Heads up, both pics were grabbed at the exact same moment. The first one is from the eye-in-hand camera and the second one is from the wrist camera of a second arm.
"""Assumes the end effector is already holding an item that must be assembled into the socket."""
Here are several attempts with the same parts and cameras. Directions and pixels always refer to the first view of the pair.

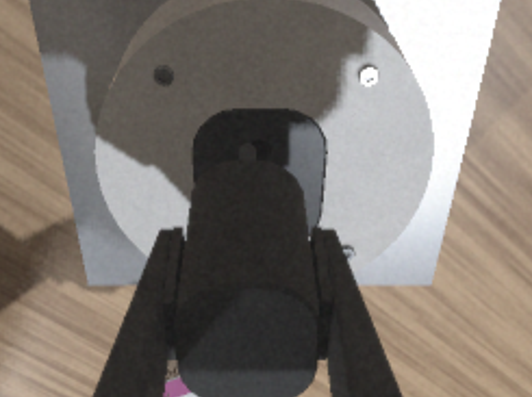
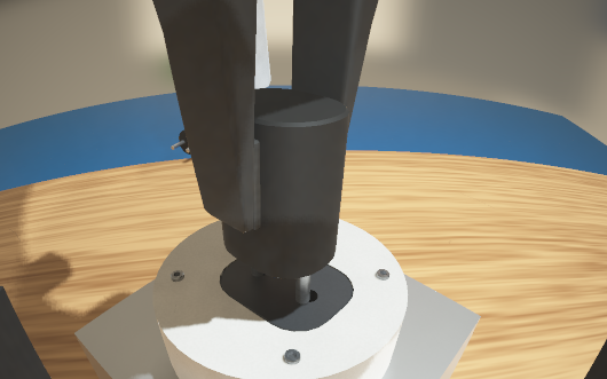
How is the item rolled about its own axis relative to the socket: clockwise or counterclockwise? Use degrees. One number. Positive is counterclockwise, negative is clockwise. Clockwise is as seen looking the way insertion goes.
0
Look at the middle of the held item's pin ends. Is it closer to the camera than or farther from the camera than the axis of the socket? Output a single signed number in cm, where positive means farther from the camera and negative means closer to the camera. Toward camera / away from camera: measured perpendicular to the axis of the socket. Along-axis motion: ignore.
0.0
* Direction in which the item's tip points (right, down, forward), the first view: [0.00, -0.62, 0.78]

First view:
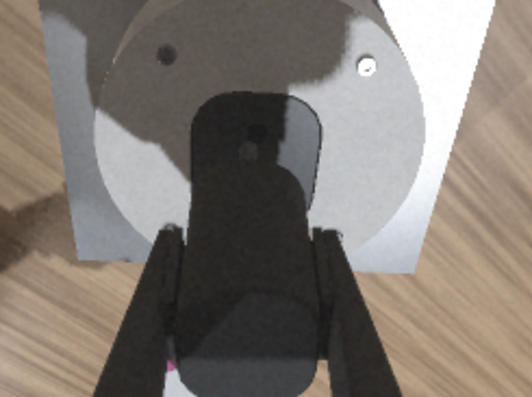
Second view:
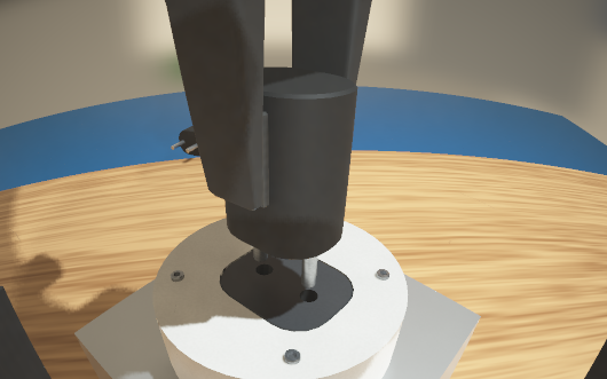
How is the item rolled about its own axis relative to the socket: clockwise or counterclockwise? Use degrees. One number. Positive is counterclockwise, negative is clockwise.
+2
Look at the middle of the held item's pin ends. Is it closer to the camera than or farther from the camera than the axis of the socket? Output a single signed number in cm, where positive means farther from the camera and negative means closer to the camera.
+0.1
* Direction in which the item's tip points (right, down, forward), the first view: [0.00, -0.64, 0.77]

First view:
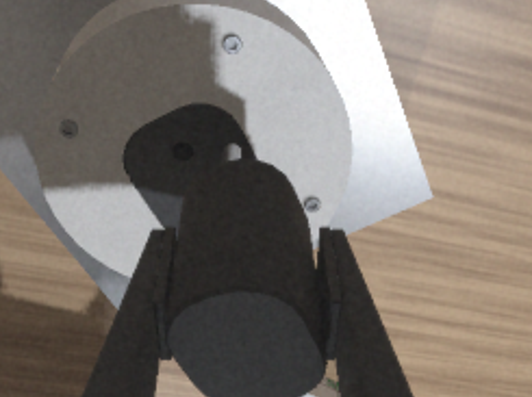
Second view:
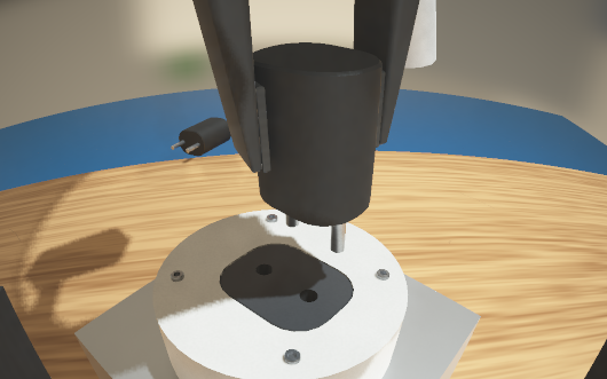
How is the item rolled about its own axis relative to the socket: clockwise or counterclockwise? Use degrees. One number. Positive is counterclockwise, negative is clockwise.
-3
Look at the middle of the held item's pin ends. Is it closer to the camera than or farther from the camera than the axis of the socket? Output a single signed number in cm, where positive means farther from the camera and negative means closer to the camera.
-0.4
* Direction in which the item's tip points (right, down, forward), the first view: [0.00, -0.64, 0.77]

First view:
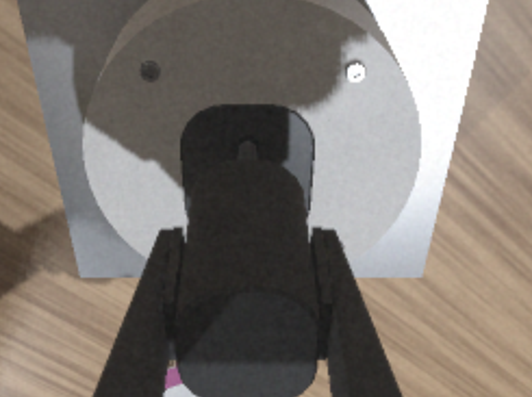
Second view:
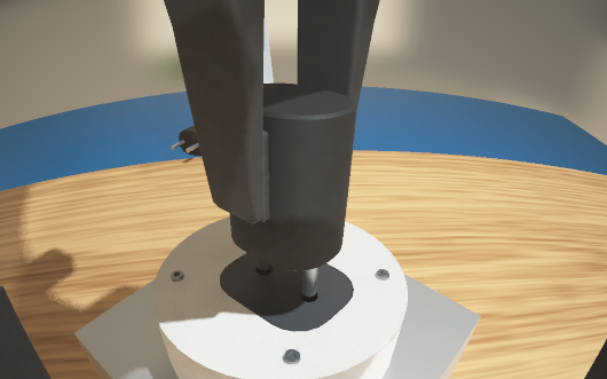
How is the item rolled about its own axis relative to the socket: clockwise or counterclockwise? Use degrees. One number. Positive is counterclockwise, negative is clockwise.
0
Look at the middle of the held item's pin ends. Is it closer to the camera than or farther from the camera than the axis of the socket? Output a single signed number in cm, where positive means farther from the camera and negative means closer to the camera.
0.0
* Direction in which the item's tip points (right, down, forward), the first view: [0.00, -0.64, 0.77]

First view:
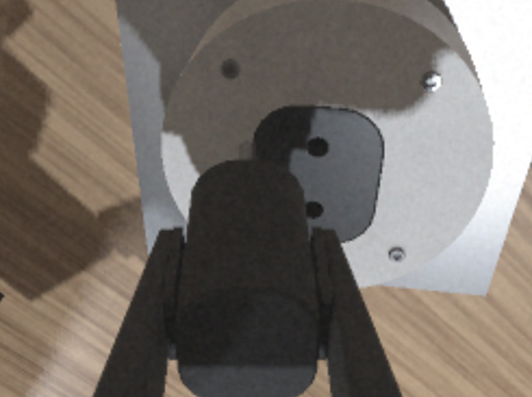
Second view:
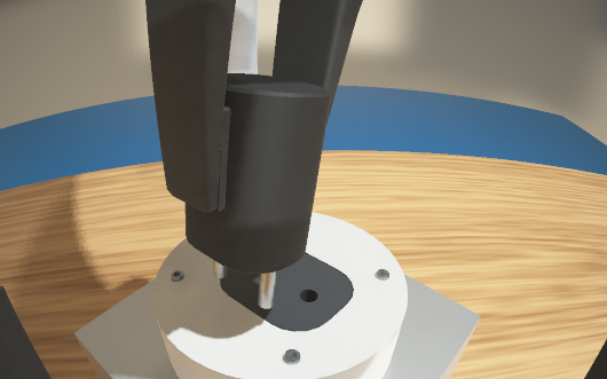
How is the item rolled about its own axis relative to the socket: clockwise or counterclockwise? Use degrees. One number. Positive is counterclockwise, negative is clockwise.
0
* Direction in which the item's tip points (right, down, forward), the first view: [0.00, -0.64, 0.77]

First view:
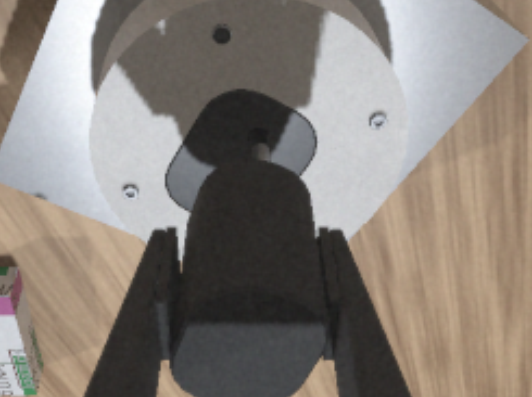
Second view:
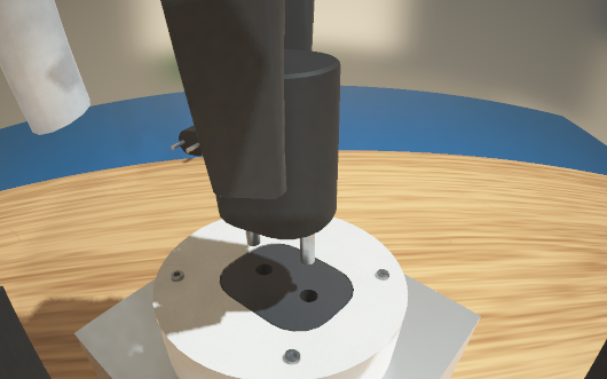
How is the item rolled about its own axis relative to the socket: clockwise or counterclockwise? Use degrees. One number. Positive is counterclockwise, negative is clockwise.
+11
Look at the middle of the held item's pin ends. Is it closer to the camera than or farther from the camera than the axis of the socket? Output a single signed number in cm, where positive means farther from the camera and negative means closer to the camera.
-0.2
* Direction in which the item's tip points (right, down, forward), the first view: [0.00, -0.64, 0.77]
